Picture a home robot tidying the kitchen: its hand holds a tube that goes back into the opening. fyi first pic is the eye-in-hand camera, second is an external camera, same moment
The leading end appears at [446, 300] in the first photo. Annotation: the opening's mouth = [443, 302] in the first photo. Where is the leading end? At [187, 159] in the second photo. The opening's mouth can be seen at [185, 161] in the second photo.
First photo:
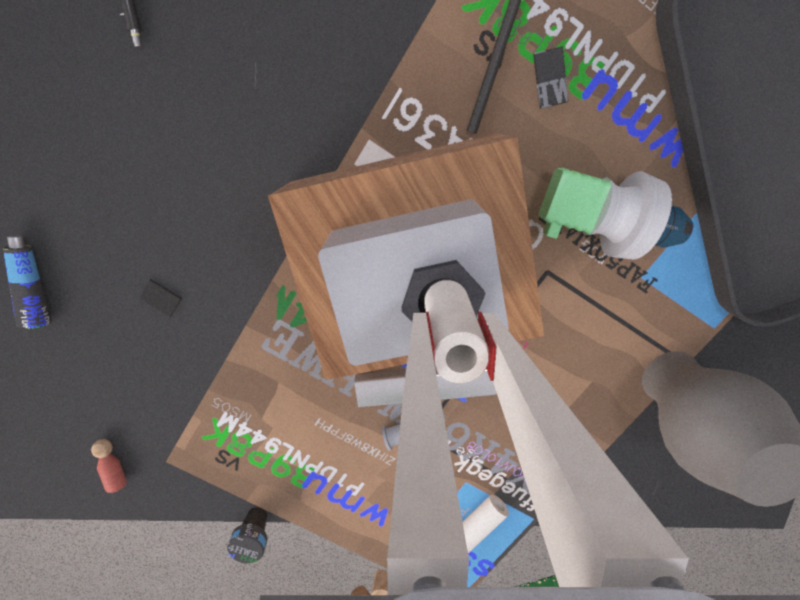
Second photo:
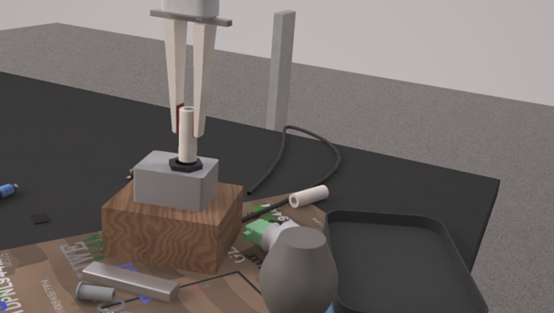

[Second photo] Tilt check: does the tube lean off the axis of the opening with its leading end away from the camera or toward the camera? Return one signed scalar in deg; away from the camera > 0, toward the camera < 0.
0

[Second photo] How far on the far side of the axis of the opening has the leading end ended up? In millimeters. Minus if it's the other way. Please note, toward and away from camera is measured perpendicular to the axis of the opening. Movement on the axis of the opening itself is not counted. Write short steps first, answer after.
The second photo: leading end at [187, 159], opening at [185, 161]
The first photo: leading end at [446, 300], opening at [443, 302]
Let g be the gap along the axis, d the offset away from the second photo's camera, and s the offset to the right in the second photo
s ≈ 1.8 mm
In the second photo it looks 2.6 mm out along the axis: 0.93 g + 0.36 d = 2.6
In the first photo it looks -0.5 mm out along the axis: 0.36 g - 0.9 d - 0.26 s = -0.5
Solving: g = 2.4 mm, d = 1.0 mm
So: 1.0

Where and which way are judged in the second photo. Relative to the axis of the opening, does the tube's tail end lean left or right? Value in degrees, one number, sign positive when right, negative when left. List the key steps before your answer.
Leading end at [187, 159]
50 mm back along its center line: [188, 113]
If it were straight, that would be at [188, 113]
The difference has a component of 0.3 px left
At about 0.99 px/mm, that's 0.3 / 0.99 = 0.3 mm
Its tail end leans asin(0.3 / 50) = 0° that way
So: 0

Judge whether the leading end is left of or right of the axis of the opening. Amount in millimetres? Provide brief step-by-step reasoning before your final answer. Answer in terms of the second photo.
Leading end at [187, 159], opening at [185, 161]
Gap along the axis ≈ 2.4 mm
Pushed straight in, it lands at [187, 161]
Its miss has a component of 1.8 px right
Scale that way ≈ 0.96 px/mm
Offset = 1.8 / 0.96 = 1.9 mm
So: Right, 1.9 mm
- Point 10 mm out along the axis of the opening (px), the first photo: [445, 310]
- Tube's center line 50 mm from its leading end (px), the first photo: [459, 351]
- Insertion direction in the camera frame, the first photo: [0.00, -0.35, 0.94]
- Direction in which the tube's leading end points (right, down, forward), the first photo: [0.01, -0.35, 0.94]
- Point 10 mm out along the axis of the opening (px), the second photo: [186, 152]
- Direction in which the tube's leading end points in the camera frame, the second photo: [-0.07, 0.94, 0.35]
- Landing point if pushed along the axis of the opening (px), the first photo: [445, 298]
